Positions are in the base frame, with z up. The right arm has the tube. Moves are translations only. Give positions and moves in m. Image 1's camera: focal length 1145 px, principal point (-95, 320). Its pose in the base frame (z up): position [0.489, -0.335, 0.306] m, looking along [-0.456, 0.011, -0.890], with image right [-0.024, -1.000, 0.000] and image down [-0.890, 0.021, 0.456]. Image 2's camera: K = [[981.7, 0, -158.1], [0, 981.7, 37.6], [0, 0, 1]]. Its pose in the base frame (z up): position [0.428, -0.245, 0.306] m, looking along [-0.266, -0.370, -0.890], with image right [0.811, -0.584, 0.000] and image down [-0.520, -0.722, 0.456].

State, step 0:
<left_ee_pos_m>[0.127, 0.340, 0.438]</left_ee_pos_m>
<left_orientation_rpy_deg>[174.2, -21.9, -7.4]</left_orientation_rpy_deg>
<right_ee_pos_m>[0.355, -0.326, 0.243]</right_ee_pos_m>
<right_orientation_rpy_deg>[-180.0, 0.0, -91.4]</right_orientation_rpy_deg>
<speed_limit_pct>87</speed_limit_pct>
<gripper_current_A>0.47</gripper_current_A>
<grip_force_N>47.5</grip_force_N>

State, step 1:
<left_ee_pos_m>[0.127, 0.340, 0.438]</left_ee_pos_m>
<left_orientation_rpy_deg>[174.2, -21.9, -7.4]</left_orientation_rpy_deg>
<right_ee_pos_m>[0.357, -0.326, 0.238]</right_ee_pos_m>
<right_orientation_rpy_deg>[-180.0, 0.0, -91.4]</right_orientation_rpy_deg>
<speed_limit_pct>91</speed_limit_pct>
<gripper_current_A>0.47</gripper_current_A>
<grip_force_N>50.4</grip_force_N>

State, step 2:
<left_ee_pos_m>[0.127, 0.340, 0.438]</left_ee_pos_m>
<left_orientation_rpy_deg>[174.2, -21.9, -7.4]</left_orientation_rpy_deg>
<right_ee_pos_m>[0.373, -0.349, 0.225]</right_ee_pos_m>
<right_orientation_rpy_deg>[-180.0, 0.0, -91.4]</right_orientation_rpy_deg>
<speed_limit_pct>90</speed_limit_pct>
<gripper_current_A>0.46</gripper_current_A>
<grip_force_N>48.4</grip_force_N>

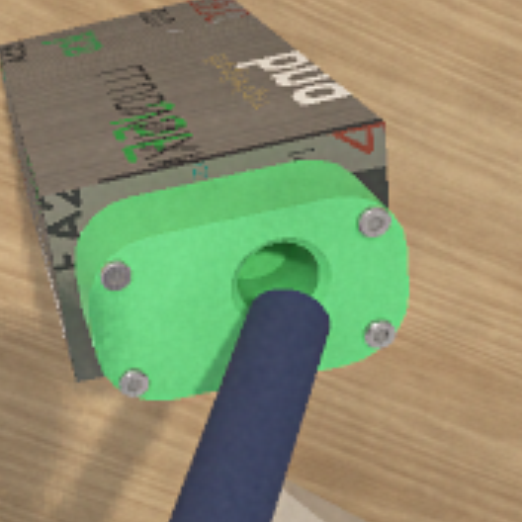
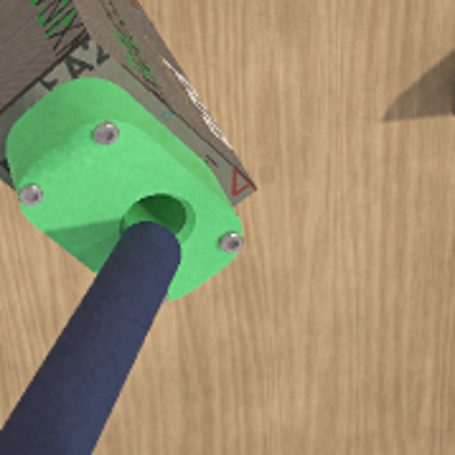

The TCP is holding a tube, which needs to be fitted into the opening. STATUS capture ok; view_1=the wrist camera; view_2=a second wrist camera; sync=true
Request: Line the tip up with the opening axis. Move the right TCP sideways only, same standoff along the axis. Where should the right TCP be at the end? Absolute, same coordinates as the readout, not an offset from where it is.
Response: [0.377, -0.349, 0.225]

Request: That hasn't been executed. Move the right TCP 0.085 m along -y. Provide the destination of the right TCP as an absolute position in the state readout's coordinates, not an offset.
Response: [0.373, -0.434, 0.225]
